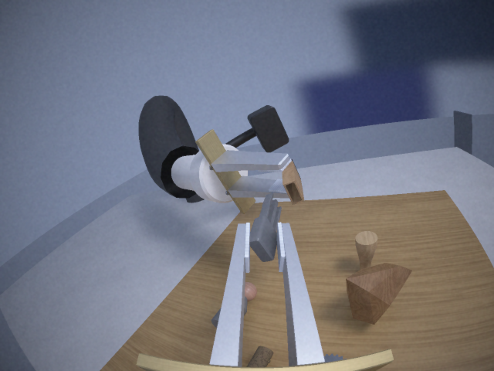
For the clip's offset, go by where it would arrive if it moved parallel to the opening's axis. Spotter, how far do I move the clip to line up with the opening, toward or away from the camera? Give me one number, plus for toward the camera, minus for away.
+6.0 mm
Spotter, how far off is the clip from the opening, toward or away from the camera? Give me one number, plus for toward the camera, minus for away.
-6.0 mm
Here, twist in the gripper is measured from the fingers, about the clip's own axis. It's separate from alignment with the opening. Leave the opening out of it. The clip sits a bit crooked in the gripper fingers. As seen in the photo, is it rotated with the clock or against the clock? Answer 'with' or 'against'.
against
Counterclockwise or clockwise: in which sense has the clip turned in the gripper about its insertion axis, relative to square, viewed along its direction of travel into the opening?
Counterclockwise
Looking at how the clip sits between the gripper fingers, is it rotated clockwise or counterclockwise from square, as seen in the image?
Counterclockwise
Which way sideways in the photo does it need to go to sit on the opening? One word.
right
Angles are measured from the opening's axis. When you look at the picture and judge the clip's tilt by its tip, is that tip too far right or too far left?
The tip is too far right.
